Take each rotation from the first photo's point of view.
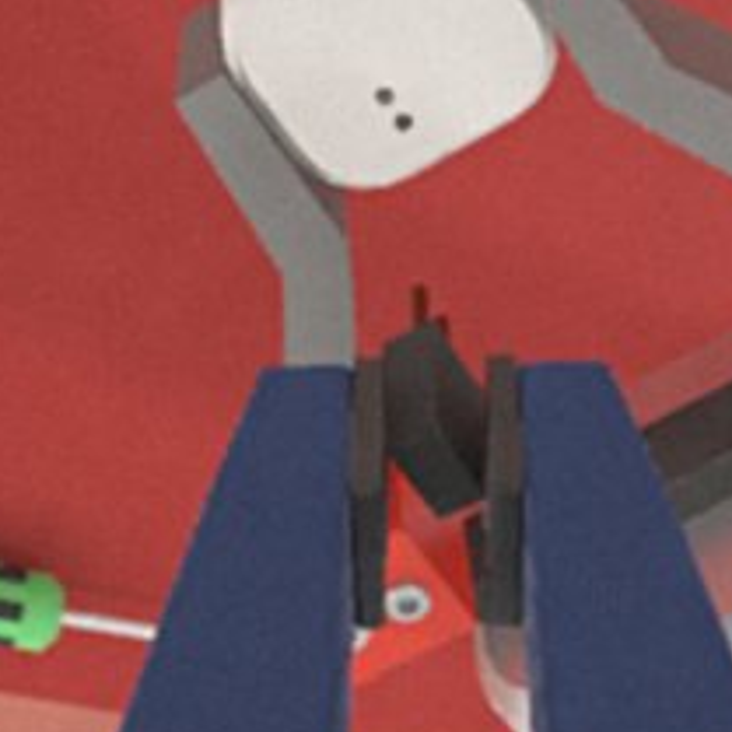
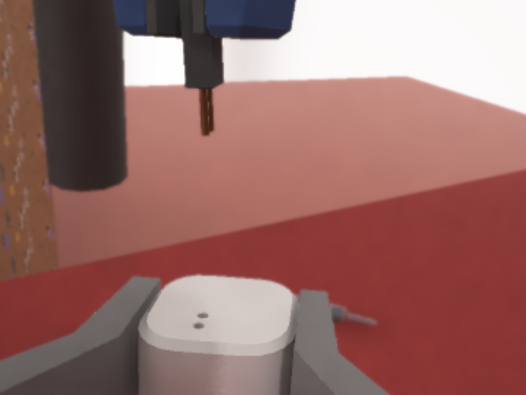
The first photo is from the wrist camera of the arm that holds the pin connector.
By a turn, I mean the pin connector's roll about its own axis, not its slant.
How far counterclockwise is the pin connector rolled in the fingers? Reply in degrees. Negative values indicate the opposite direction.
29.1
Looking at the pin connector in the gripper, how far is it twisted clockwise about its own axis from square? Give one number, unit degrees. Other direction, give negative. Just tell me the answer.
-29.1
